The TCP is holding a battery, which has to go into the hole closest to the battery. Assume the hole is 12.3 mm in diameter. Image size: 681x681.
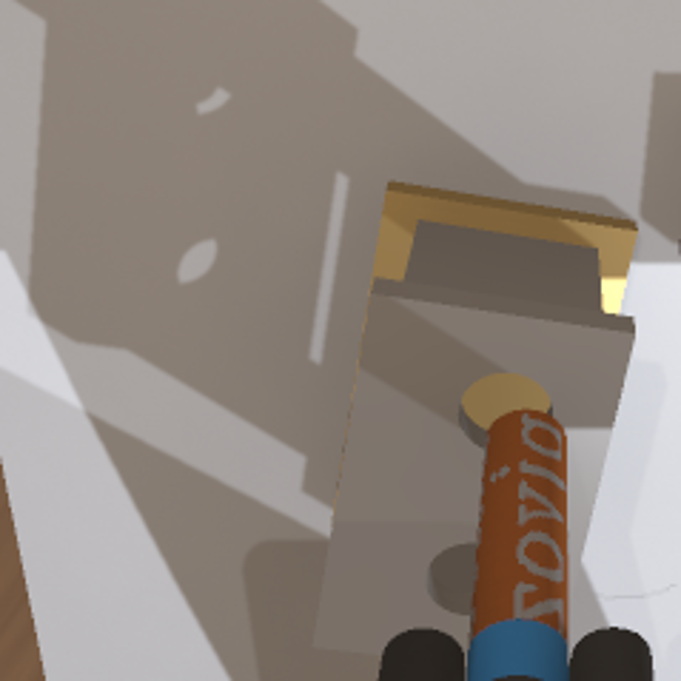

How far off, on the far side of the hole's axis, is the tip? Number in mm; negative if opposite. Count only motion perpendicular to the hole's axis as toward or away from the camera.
+2.2
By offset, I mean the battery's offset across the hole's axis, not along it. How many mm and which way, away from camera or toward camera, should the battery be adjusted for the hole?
2.2 mm toward the camera.
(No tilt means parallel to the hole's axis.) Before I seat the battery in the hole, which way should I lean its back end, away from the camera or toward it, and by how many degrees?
Toward the camera, by 5 degrees.
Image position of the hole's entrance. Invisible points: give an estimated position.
[505, 413]
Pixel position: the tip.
[526, 439]
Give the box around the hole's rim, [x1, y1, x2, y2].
[458, 372, 552, 453]
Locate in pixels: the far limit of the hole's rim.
[503, 453]
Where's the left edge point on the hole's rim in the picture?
[458, 412]
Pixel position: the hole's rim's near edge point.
[507, 372]
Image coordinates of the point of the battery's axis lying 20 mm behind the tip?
[521, 565]
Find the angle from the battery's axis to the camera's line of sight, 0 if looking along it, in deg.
42 degrees
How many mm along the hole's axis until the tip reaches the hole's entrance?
2.3 mm
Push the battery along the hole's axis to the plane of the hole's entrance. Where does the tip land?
[526, 428]
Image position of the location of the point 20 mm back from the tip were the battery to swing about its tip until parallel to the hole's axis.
[522, 552]
